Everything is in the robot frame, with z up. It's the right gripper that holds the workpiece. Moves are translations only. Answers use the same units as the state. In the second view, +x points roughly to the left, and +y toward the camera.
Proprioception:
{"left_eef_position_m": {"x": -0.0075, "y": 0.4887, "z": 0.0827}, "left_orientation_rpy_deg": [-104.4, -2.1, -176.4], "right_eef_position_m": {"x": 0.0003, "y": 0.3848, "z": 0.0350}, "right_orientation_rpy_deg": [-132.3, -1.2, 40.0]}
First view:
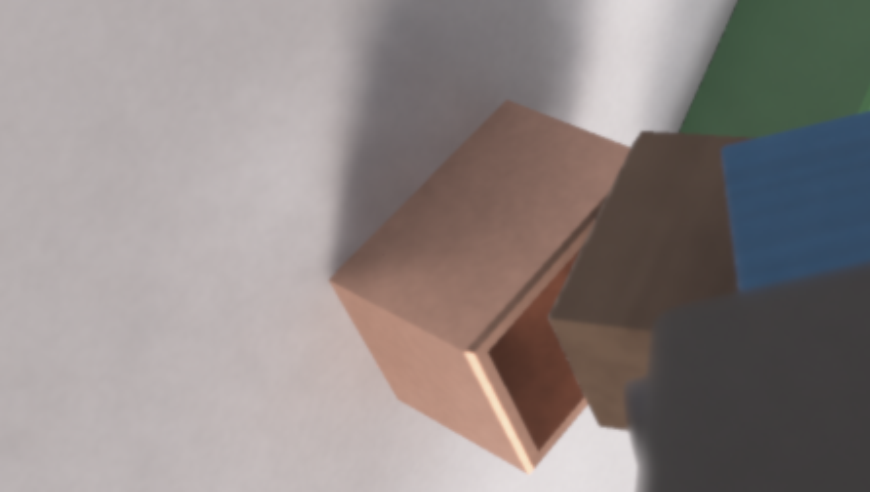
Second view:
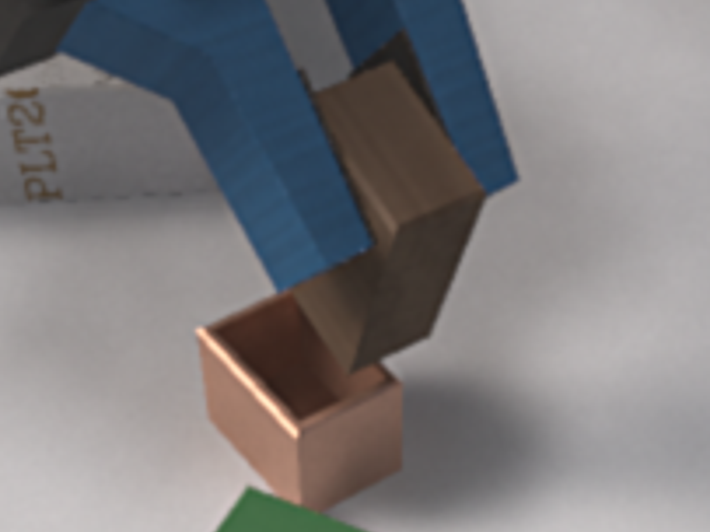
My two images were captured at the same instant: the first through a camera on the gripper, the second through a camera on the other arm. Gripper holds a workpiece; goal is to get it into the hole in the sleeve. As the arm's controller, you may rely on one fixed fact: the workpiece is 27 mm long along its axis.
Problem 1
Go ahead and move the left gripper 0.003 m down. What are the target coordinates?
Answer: {"x": -0.0075, "y": 0.4887, "z": 0.0797}
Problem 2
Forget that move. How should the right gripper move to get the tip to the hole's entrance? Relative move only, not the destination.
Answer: {"x": 0.0054, "y": 0.0045, "z": -0.0047}
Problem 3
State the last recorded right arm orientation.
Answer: [-132.3, -1.2, 40.0]
